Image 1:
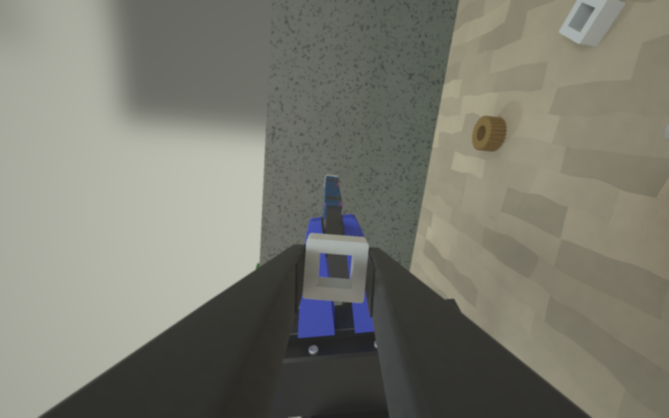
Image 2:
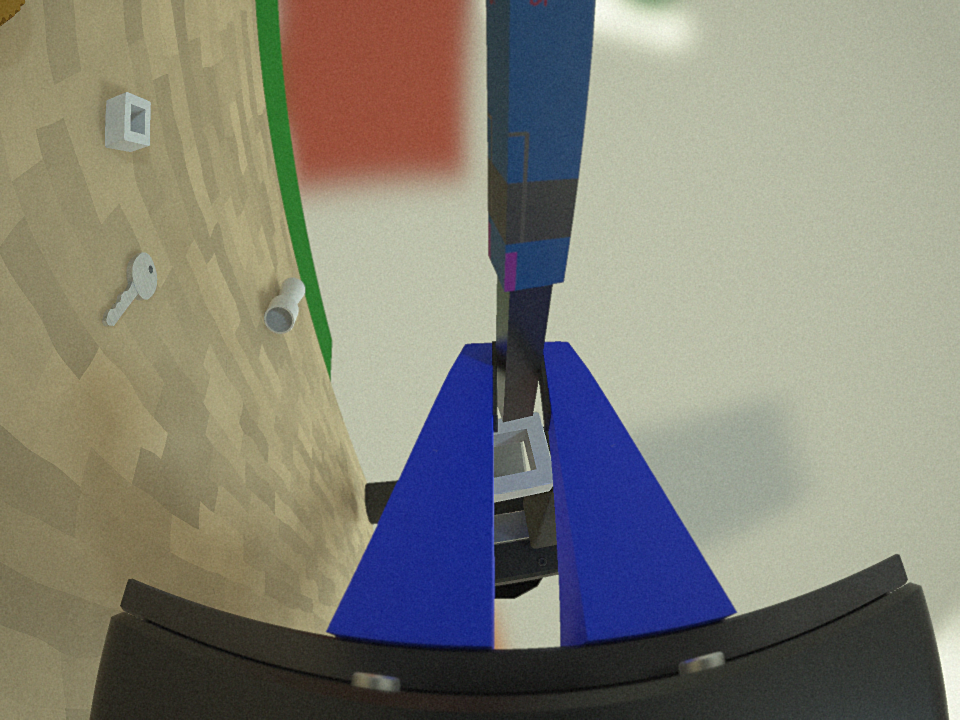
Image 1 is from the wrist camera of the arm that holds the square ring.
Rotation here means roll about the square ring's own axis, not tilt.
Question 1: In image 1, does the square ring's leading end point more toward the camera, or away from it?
away

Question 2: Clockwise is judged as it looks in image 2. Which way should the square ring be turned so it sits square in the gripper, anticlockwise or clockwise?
clockwise

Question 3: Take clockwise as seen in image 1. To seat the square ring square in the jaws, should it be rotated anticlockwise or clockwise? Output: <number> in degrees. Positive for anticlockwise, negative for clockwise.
2.3

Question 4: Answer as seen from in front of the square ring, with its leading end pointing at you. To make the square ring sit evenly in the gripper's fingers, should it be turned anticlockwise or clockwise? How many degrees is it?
clockwise, 2.3°

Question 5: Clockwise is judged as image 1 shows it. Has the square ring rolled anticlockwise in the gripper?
no
